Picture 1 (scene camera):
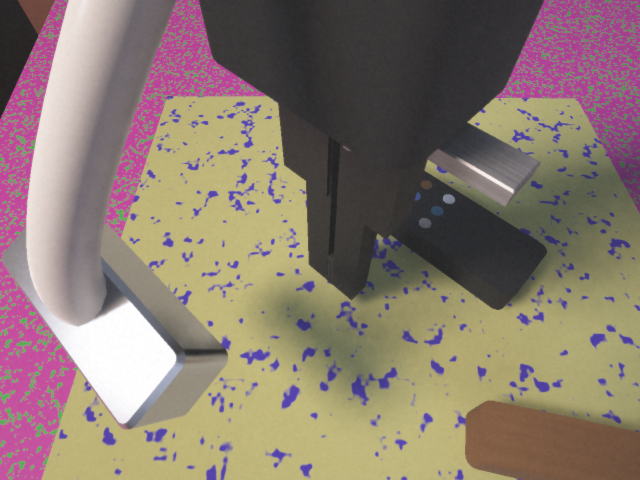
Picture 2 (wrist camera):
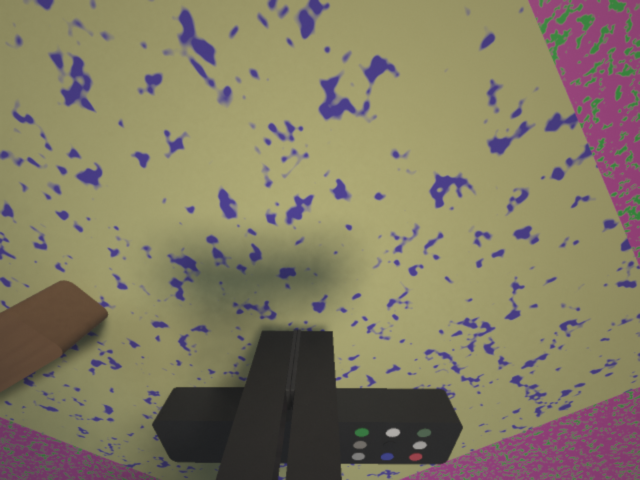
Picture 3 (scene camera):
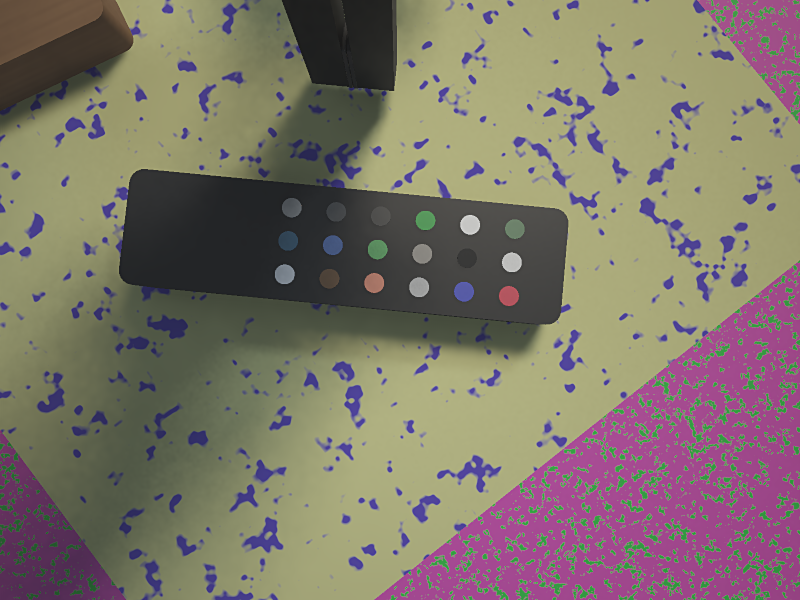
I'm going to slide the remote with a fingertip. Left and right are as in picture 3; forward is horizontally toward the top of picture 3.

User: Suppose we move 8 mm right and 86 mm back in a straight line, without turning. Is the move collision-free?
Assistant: No.
